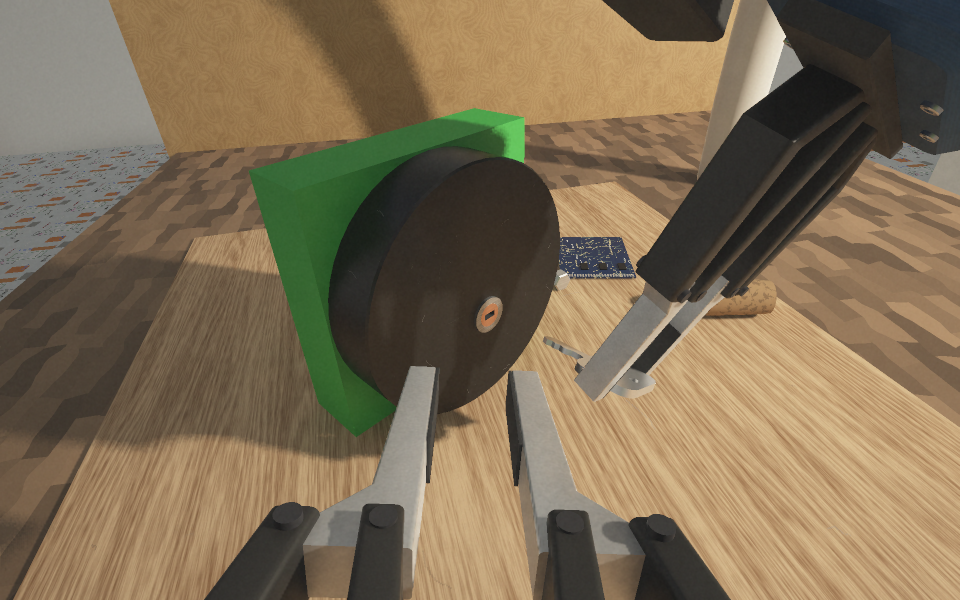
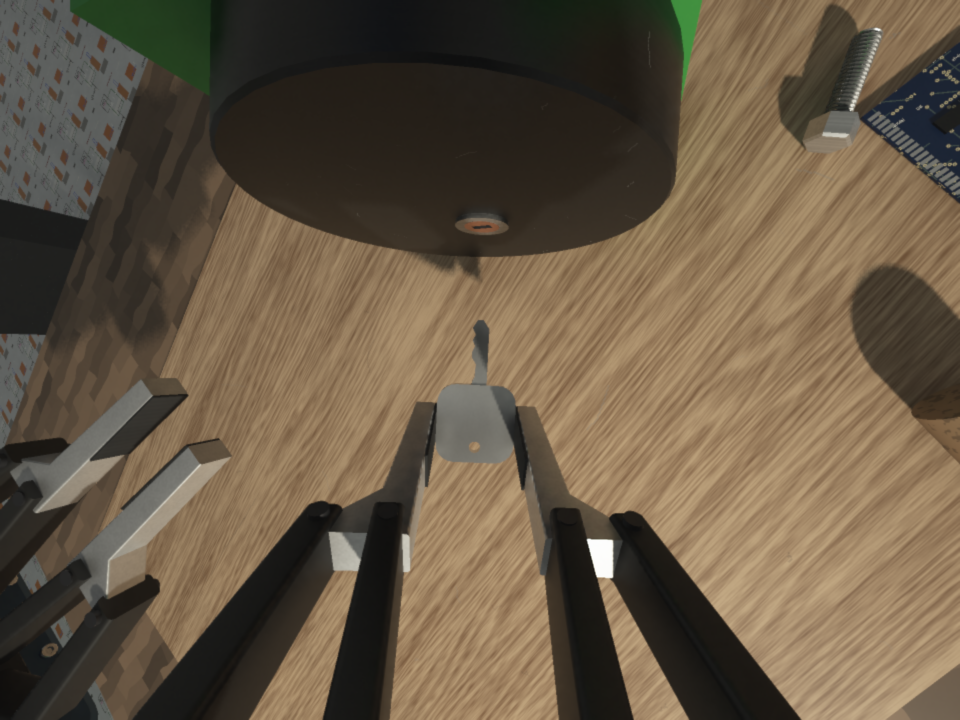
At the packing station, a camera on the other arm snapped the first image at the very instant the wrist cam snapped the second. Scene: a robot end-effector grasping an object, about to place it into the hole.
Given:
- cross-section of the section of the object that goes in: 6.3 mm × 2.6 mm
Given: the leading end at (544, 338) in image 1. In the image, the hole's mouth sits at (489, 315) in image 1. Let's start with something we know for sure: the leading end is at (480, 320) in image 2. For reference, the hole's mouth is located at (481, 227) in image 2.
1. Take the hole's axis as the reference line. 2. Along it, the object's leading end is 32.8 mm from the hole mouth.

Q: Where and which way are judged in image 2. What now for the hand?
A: Turn the object 24.0° counterclockwise, as seen from its rear end. Move the object 1.1 mm left and 1.7 mm farther from the camera. Then push it straight in.
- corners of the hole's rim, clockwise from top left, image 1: (484, 315), (494, 309), (494, 314), (485, 320)
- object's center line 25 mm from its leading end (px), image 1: (591, 362)
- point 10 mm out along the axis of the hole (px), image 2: (480, 255)
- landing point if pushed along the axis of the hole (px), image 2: (484, 225)
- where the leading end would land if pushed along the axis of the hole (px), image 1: (491, 311)
